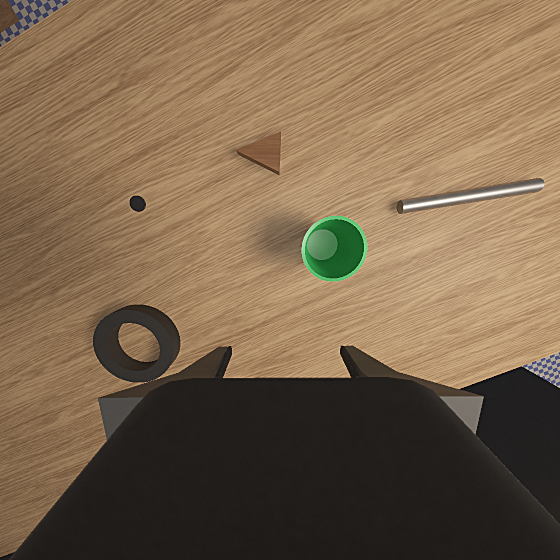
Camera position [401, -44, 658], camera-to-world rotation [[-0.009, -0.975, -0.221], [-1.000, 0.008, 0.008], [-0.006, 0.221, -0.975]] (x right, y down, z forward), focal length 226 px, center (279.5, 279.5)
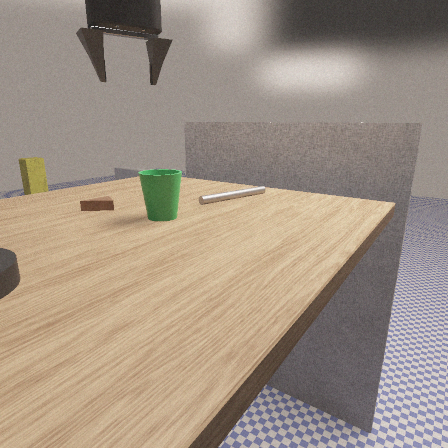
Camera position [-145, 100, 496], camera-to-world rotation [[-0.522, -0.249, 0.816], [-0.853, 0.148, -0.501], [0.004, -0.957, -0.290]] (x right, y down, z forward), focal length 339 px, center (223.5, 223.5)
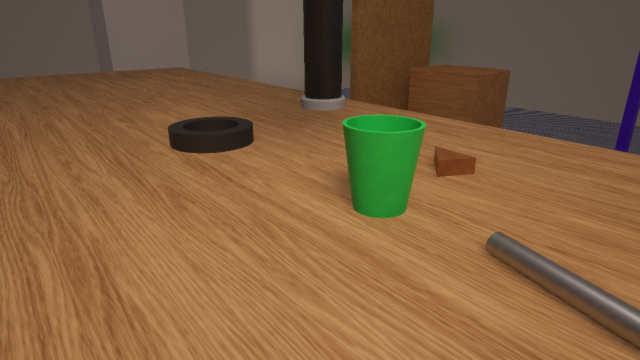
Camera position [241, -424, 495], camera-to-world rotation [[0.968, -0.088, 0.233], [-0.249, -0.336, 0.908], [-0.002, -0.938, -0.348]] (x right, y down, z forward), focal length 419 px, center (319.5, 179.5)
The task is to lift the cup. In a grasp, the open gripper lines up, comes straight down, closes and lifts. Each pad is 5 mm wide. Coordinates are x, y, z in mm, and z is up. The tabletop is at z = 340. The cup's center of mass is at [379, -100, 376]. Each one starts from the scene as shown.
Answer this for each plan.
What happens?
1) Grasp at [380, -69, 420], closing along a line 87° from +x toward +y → The fingers miss it, and close on air.
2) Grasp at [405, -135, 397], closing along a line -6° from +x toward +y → A finger hits the cup on the way in.
